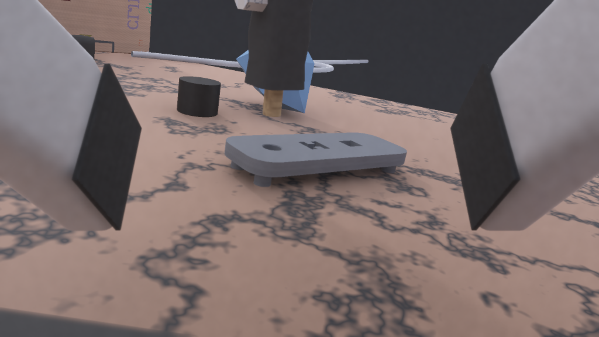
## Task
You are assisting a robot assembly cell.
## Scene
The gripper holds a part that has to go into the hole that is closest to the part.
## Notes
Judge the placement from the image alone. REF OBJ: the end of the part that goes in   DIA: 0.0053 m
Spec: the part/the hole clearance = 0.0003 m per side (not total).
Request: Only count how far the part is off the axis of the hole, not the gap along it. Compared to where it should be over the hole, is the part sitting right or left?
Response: left
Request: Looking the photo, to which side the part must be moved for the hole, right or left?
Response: Right
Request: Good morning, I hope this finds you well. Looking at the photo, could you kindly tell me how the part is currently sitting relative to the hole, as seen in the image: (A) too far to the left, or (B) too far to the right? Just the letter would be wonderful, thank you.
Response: A
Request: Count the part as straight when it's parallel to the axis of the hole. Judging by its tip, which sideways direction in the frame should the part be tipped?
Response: Left
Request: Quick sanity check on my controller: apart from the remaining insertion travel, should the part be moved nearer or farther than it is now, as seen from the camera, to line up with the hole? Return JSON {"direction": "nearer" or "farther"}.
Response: {"direction": "farther"}
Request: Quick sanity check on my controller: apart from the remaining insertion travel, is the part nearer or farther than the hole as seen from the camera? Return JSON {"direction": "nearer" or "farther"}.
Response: {"direction": "nearer"}
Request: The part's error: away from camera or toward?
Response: Toward the camera.
